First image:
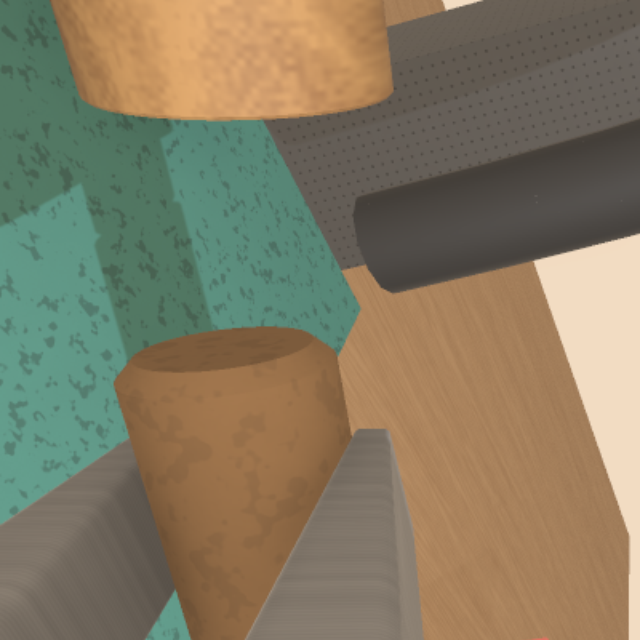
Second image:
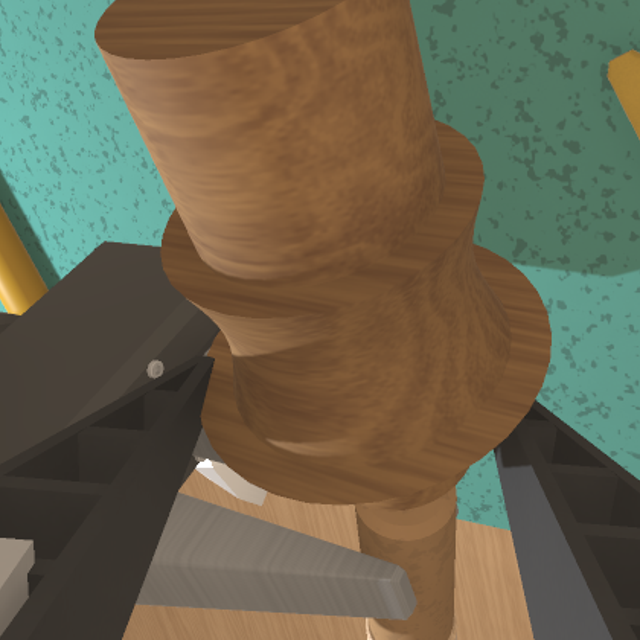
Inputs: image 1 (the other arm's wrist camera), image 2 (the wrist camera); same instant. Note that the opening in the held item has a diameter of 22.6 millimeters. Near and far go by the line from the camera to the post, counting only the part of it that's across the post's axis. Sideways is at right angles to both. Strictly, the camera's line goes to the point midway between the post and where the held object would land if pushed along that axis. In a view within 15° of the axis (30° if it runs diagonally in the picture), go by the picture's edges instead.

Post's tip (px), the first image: [225, 347]
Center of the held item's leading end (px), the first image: [246, 91]
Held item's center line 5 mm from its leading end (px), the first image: [233, 31]
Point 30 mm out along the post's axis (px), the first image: [145, 12]
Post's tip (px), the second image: [404, 488]
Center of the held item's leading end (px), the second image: [400, 445]
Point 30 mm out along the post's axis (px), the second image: [399, 392]
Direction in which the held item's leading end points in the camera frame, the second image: [0.25, 0.74, 0.63]
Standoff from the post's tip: 24 mm
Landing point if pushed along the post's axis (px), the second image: [404, 518]
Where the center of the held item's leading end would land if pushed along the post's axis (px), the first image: [295, 338]
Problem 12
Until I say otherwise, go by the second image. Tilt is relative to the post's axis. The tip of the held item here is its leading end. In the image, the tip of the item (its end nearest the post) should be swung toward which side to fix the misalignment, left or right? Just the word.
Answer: left
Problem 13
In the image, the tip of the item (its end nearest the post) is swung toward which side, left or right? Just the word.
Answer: right
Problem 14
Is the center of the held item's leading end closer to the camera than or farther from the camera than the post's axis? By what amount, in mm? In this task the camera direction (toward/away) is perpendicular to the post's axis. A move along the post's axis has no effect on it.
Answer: 7 mm closer
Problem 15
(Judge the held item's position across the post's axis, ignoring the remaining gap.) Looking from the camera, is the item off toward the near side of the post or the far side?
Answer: Near side
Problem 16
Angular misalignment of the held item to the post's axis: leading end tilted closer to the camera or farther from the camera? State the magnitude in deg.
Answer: 1° closer
